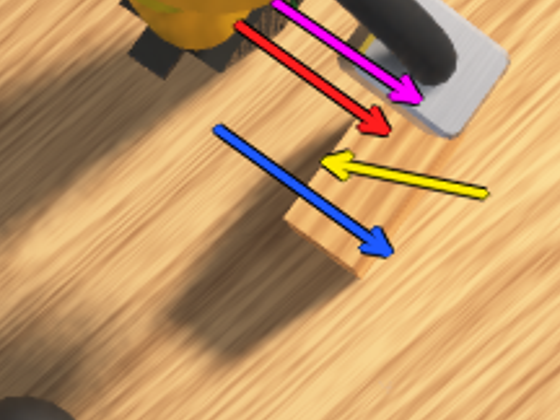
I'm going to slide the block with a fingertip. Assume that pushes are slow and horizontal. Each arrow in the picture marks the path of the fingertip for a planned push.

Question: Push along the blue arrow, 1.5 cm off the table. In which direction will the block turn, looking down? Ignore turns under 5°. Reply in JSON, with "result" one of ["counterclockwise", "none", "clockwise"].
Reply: {"result": "counterclockwise"}

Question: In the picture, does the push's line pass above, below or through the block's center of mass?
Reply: Below it

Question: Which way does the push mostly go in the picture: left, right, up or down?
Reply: right
